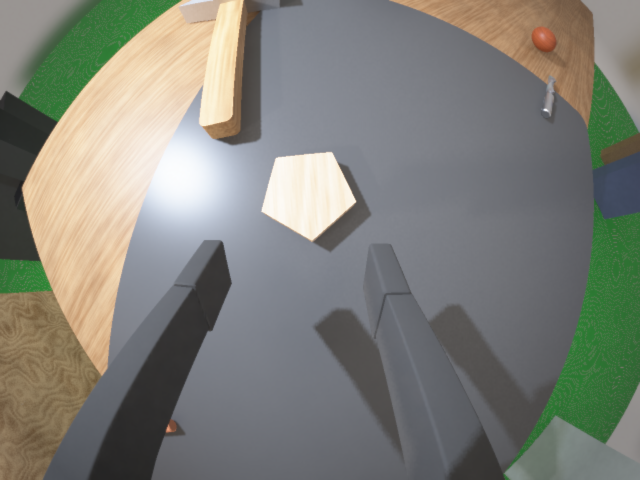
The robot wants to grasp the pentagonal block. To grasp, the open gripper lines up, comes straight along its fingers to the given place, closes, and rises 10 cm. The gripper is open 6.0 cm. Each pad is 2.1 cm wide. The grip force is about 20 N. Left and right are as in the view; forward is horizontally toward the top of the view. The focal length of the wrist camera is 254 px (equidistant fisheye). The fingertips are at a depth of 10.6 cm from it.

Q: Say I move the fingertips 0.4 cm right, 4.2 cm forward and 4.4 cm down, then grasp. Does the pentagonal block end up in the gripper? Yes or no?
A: No

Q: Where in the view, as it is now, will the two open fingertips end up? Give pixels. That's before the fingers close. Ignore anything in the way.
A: (261, 195) and (358, 196)
